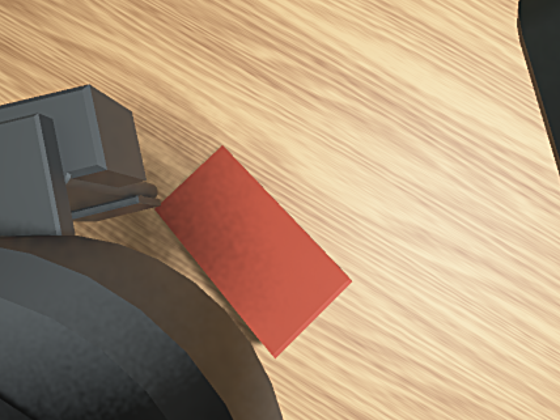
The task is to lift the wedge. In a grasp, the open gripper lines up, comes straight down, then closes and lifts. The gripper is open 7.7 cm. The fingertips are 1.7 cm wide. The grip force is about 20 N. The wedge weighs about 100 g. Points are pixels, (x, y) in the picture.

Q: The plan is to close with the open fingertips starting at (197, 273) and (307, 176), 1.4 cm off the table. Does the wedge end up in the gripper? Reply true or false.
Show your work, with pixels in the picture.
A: Way in: clear.
The fingers overlap it by 0.9 cm from their tips.
Width at the pads: 5.1 cm
Once gripped, the pads press on it head-on.
Weight: about 100 g
Center of mass: (266, 261), 1.9 cm horizontally from the middle of where it's gripped
The pads can hold that.
Answer: true
